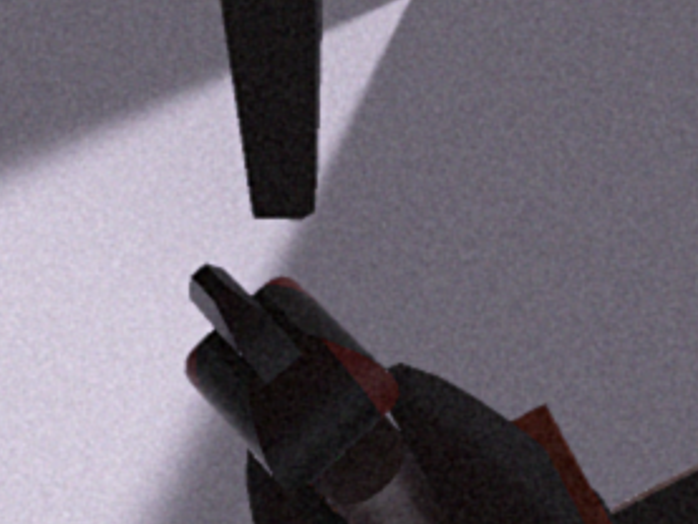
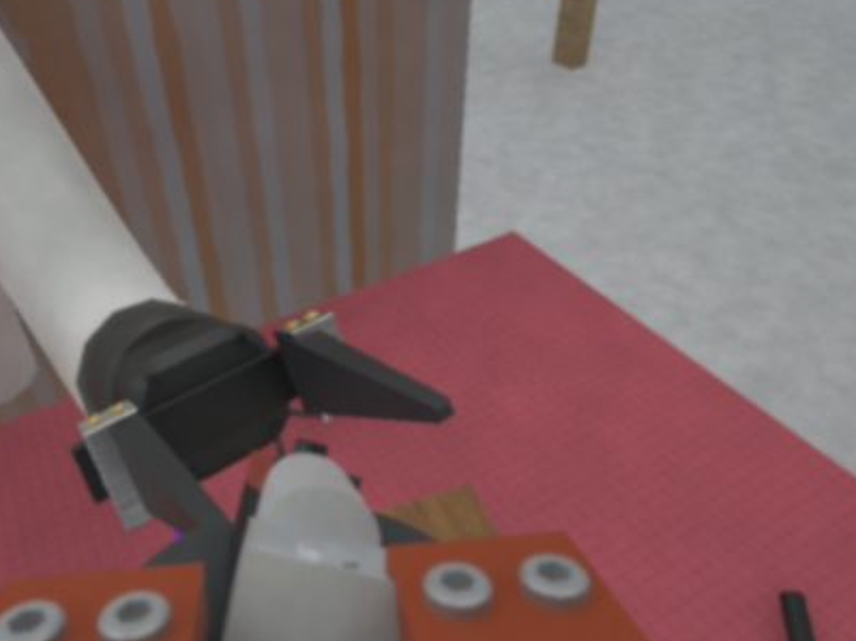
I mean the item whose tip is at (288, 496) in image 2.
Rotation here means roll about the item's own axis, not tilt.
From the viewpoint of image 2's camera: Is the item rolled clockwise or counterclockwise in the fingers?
Clockwise
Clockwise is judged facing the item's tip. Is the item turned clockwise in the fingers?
No
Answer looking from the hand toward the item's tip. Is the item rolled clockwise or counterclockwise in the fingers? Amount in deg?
Clockwise, 18°
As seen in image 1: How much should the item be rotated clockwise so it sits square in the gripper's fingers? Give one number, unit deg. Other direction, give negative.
18
